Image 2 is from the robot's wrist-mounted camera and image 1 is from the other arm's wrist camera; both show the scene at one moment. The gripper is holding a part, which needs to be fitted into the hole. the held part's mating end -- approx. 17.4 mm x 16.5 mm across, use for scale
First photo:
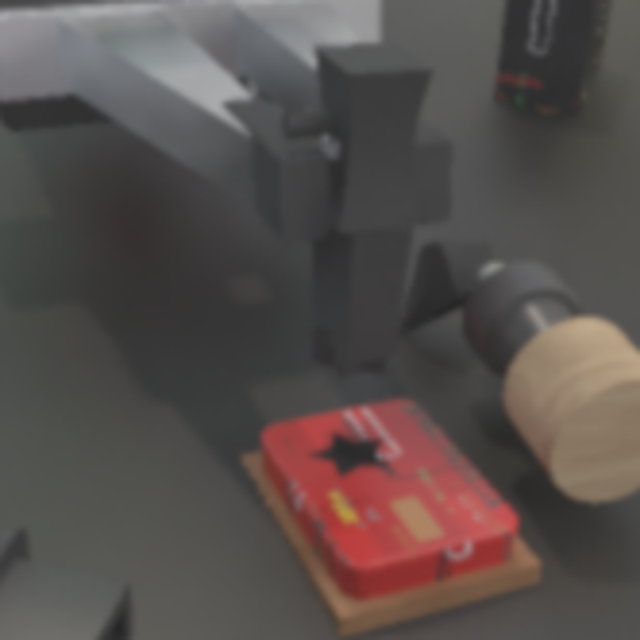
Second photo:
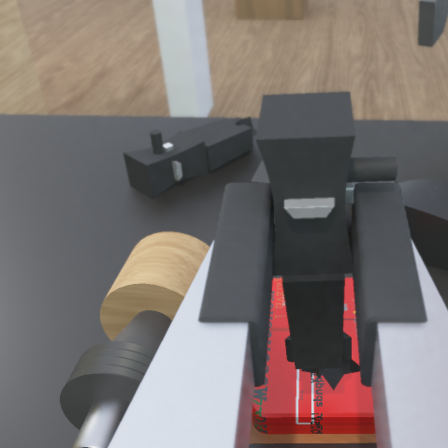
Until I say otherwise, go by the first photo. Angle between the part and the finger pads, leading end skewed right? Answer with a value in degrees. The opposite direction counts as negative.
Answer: -3
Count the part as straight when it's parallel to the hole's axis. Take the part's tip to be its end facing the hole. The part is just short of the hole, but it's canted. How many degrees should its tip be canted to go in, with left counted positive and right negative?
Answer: -2°
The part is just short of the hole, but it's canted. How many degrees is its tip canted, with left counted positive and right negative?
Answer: +2°
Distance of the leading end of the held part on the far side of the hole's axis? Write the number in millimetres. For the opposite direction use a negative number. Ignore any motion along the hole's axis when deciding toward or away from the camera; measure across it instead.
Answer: 12
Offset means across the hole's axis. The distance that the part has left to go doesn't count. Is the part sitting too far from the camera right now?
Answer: Yes
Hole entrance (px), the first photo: (351, 453)
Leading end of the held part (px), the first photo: (351, 362)
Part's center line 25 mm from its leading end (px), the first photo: (358, 263)
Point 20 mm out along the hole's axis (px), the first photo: (353, 377)
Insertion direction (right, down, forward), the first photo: [-0.04, 0.88, 0.47]
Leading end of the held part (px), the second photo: (319, 353)
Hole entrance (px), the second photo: (332, 362)
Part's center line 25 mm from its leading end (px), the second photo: (315, 285)
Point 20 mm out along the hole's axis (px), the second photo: (333, 317)
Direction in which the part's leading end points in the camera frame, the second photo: [0.04, 0.79, 0.61]
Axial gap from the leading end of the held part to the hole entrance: 17 mm
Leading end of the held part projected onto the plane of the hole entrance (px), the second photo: (319, 392)
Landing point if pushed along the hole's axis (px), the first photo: (349, 426)
